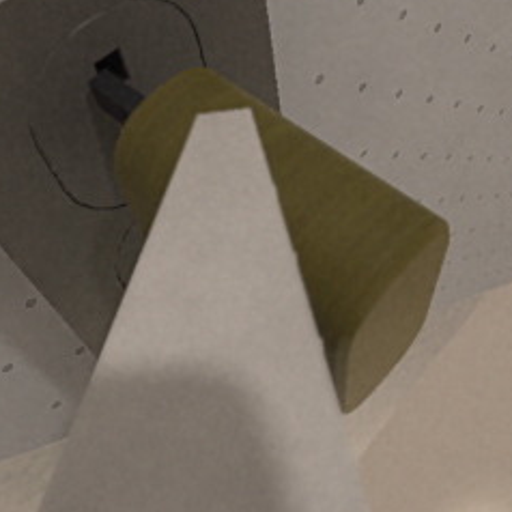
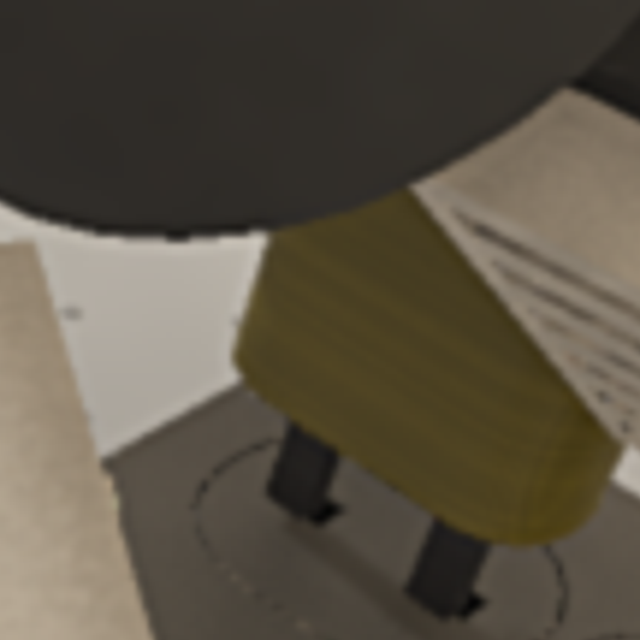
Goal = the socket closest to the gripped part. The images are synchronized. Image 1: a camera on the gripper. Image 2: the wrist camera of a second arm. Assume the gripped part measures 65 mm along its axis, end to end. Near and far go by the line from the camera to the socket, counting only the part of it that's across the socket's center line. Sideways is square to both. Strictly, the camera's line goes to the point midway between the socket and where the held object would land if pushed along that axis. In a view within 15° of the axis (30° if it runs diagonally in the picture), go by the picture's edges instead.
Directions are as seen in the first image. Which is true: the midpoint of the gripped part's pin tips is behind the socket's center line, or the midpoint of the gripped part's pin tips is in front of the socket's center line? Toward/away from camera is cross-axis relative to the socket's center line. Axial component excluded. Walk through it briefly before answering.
The first image: tip at x=117, y=127, socket at x=130, y=114
The second image: tip at x=360, y=554, socket at x=378, y=547
Let g be the gap along the axis, d the offset away from the first image's camera, and s the offset downward in the first image
s ≈ 3.5 mm
In the first image it looks -0.3 mm out along the axis: 0.73 g + 0.68 d - 0.01 s = -0.3
In the second image it looks -1.9 mm across the axis (right is positive): 0.98 d - 0.2 s = -1.9
Solving: g = 0.8 mm, d = -1.2 mm
Answer: in front
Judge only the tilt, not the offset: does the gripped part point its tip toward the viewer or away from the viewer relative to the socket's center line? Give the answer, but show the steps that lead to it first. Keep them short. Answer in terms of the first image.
If it were straight, the gripped part would be seen about 47° from end-on
It's seen about 51° from end-on
Its rear end leans 51 - 47 = 4° away from the viewer, so its tip points toward the viewer
Answer: toward
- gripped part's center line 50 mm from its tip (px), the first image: x=318, y=278
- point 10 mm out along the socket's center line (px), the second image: x=396, y=484
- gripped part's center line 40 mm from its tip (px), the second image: x=471, y=268
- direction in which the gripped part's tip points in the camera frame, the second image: [-0.18, 0.75, 0.64]
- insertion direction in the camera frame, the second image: [-0.07, 0.72, 0.69]
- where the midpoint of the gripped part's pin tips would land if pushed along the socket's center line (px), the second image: x=358, y=559
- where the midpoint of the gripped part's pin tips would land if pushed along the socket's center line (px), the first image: x=114, y=125
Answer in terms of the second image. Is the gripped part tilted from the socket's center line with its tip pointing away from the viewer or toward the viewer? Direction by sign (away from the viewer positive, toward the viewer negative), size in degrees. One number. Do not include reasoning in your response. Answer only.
-5
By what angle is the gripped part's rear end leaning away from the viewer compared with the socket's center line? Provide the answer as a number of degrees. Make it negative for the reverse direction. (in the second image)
5
